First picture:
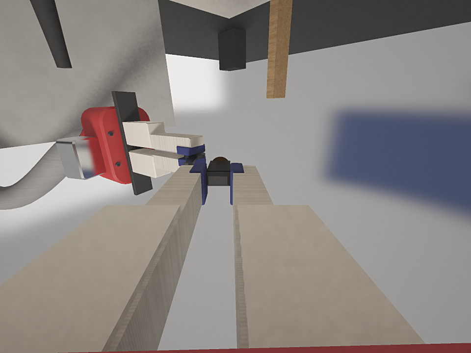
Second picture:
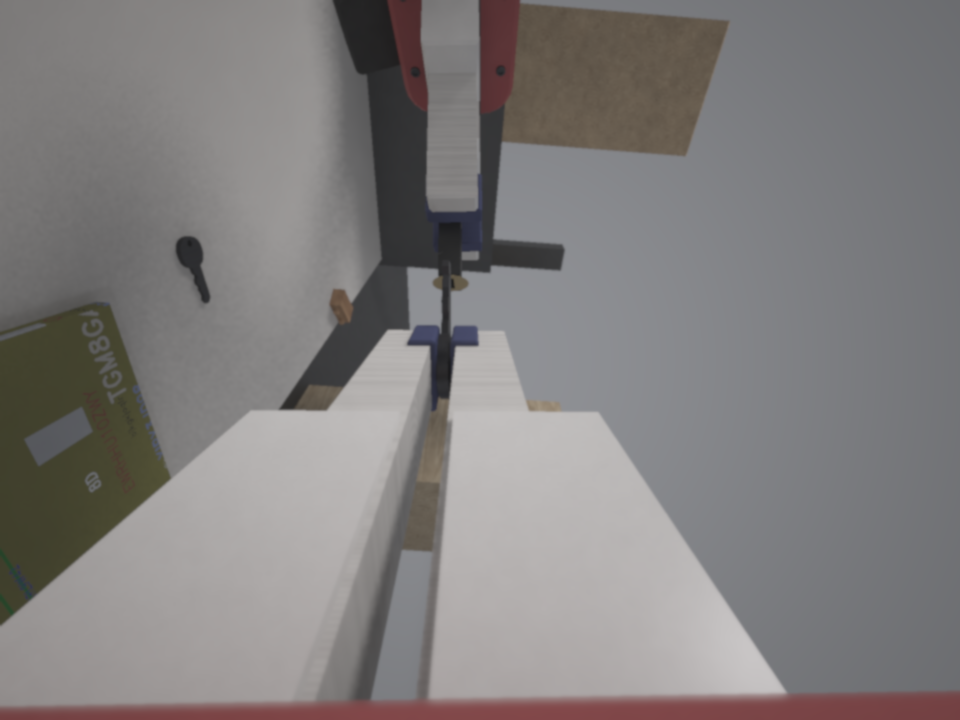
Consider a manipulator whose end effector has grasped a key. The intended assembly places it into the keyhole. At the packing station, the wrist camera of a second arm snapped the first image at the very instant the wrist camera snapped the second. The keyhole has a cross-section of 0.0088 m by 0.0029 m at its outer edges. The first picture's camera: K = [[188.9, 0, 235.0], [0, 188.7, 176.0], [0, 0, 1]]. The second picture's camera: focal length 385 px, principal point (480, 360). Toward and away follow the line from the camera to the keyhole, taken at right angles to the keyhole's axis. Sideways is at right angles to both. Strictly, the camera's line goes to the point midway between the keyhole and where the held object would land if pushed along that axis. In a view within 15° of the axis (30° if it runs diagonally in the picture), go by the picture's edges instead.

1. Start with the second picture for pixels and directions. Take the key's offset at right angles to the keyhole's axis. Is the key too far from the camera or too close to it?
Too close to the camera, by 25.8 mm.

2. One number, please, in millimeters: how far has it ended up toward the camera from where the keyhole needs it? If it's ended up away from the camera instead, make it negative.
+25.8 mm

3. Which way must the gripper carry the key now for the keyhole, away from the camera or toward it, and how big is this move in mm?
Away from the camera, 25.8 mm.

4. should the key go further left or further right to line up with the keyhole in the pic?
further right
